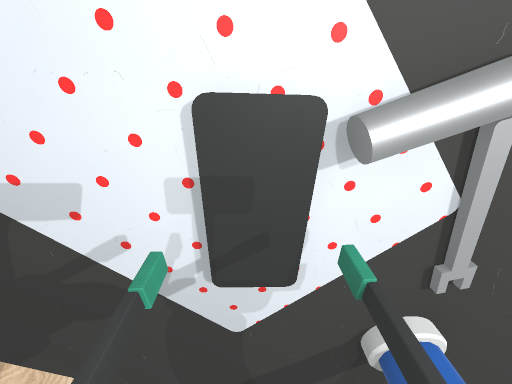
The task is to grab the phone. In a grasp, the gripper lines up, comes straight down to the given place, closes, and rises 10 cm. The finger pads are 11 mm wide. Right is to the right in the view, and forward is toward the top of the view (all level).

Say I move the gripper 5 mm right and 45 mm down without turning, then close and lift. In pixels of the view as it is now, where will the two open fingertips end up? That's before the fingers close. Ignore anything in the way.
(195, 212) and (320, 208)

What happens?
It's held firmly, and lifts cleanly.
